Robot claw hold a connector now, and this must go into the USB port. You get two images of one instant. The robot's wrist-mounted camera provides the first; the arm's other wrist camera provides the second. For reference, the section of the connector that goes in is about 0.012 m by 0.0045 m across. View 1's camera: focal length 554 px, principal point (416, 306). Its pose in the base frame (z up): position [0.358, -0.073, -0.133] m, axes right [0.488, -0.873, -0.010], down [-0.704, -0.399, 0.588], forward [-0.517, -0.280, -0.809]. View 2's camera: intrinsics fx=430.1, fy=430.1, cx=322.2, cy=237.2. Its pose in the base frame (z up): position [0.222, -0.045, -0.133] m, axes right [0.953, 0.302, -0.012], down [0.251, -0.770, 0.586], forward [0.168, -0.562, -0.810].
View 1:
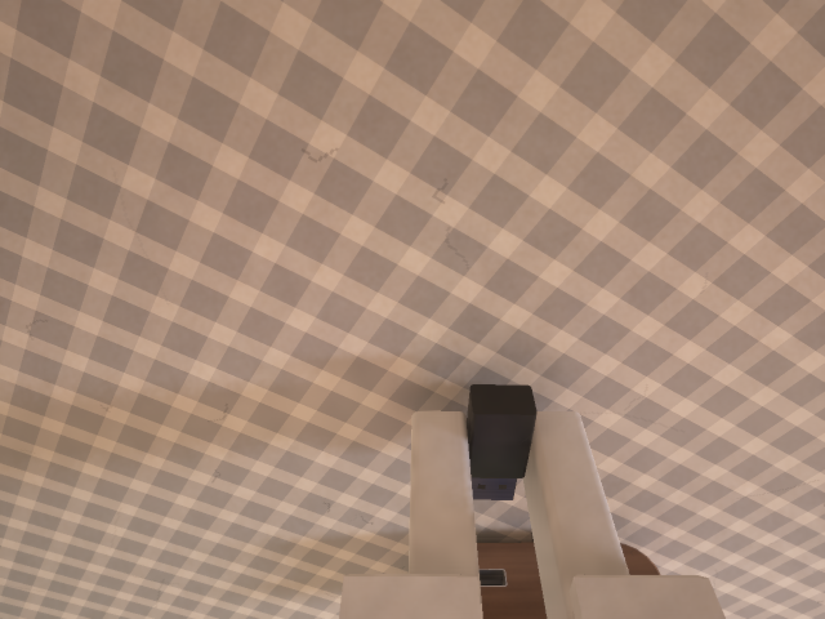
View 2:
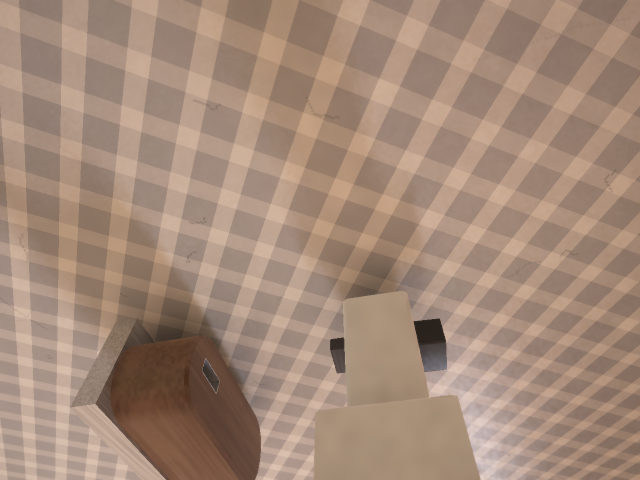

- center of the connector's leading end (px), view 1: (489, 493)
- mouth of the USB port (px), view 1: (485, 577)
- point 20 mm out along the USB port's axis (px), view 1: (488, 541)
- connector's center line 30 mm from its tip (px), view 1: (500, 413)
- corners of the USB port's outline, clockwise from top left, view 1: (464, 570), (504, 570), (506, 585), (465, 585)
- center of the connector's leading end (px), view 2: (333, 356)
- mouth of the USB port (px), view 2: (210, 376)
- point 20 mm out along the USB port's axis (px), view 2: (268, 367)
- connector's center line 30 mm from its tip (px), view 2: (428, 345)
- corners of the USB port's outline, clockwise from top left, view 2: (205, 358), (219, 380), (216, 393), (202, 370)
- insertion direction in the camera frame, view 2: [-0.97, 0.18, 0.14]
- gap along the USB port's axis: 41.9 mm
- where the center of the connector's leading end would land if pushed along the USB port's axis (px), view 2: (210, 374)
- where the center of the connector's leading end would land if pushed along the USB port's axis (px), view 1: (482, 577)
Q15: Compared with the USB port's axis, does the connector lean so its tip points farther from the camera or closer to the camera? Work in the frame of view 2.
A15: closer
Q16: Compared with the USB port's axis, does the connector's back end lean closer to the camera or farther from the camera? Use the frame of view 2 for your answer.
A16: farther
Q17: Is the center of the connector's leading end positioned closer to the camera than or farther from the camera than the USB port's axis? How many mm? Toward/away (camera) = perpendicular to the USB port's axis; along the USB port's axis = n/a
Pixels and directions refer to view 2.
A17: closer, 0.3 mm
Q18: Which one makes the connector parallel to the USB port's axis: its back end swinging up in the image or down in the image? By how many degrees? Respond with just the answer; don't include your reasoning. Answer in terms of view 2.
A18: up, 1.6°
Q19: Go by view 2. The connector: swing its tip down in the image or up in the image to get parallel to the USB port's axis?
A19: down
